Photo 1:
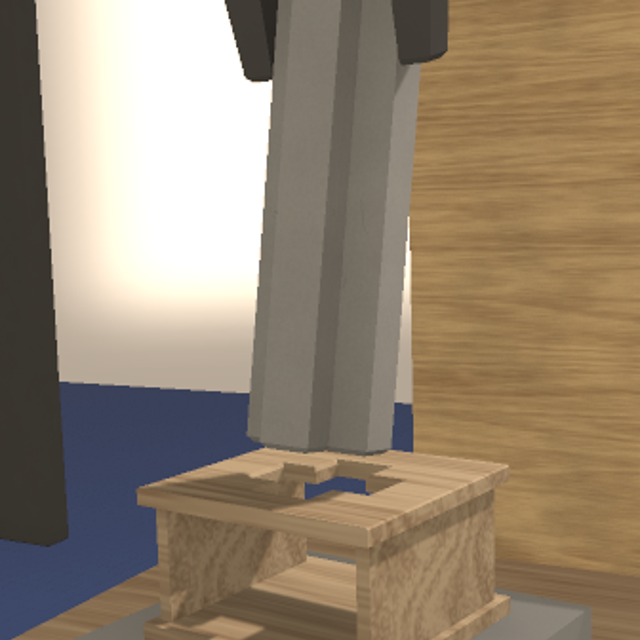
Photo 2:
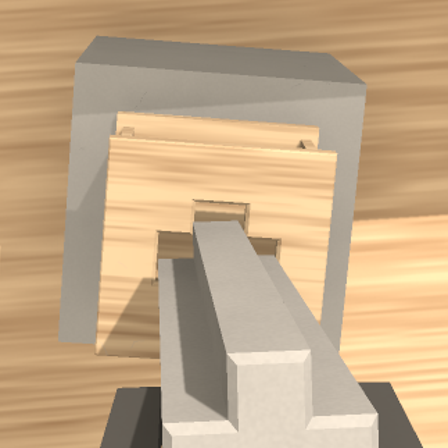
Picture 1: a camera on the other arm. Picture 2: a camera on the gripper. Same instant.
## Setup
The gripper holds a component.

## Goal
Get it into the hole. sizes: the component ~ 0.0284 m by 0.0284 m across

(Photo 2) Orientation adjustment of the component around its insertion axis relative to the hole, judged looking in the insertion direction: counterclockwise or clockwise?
clockwise

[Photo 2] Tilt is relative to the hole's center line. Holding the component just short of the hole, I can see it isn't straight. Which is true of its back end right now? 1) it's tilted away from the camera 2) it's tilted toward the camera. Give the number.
2

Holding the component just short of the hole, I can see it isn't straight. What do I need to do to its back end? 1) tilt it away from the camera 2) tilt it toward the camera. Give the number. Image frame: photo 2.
1

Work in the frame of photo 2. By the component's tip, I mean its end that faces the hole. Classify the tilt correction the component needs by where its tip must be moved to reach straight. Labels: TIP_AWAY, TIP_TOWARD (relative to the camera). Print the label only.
TIP_TOWARD

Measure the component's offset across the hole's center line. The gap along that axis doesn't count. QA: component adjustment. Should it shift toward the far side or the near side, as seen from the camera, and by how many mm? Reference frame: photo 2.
Near side, 1.5 mm

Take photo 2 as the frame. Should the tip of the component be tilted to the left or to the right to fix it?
The tip should be tilted to the right.

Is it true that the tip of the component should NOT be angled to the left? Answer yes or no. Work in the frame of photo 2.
yes

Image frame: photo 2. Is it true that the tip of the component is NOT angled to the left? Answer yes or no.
no
